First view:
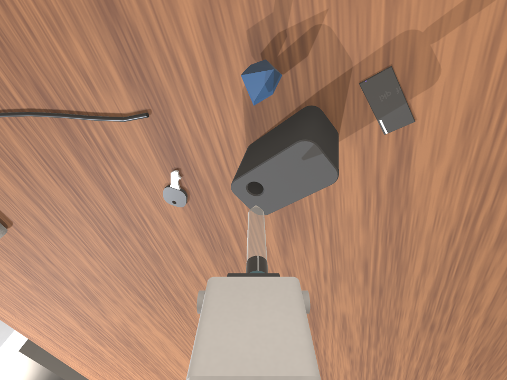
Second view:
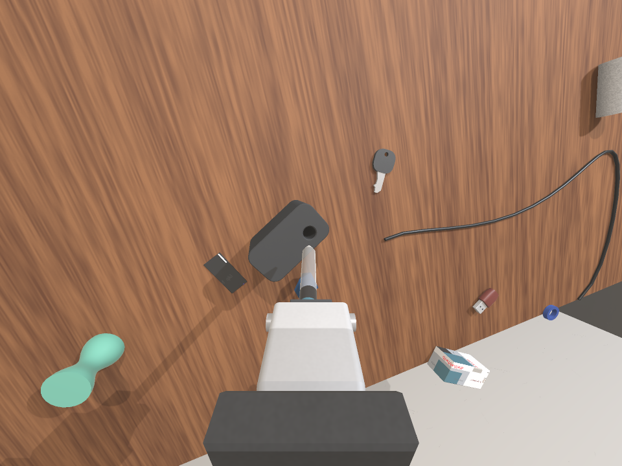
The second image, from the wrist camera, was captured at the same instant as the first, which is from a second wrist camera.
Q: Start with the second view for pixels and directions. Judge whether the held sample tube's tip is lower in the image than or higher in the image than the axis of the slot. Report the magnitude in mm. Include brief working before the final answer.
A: Tip at [308, 246], slot at [309, 233]
Gap along the axis ≈ 19.8 mm
Pushed straight in, it lands at [303, 239]
Its miss has a component of 6.3 px down in the image
Scale that way ≈ 1.32 px/mm
Offset = 6.3 / 1.32 = 4.8 mm
Answer: lower, 4.8 mm
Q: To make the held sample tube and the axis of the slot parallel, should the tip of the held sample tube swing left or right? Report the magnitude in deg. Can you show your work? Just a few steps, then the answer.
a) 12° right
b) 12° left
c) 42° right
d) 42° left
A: Tip at [308, 246]
30 mm back along its center line: [308, 274]
If it were straight, that would be at [321, 261]
The difference has a component of 11.7 px left
At about 1.83 px/mm, that's 11.7 / 1.83 = 6.4 mm
Its rear end leans asin(6.4 / 30) = 12° that way, so its tip points right
Answer: b
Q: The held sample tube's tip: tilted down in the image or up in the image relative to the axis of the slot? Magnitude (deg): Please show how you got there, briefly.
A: Tip at [308, 246]
30 mm back along its center line: [308, 274]
If it were straight, that would be at [321, 261]
The difference has a component of 13.0 px down in the image
At about 1.77 px/mm, that's 13.0 / 1.77 = 7.3 mm
Its rear end leans asin(7.3 / 30) = 14° that way, so its tip points up in the image
Answer: up, 14°
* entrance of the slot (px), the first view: [255, 188]
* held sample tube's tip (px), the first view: [256, 207]
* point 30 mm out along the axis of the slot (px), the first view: [242, 225]
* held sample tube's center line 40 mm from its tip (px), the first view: [256, 256]
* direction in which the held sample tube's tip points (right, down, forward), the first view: [0.00, -0.44, 0.90]
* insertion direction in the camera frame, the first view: [0.22, -0.63, 0.74]
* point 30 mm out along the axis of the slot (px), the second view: [320, 243]
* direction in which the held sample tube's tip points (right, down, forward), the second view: [0.00, -0.44, 0.90]
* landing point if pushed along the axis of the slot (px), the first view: [263, 183]
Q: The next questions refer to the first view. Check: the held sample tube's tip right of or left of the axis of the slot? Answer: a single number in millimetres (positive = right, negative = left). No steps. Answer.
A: 3.6
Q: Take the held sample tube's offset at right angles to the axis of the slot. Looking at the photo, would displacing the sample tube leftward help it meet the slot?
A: Yes
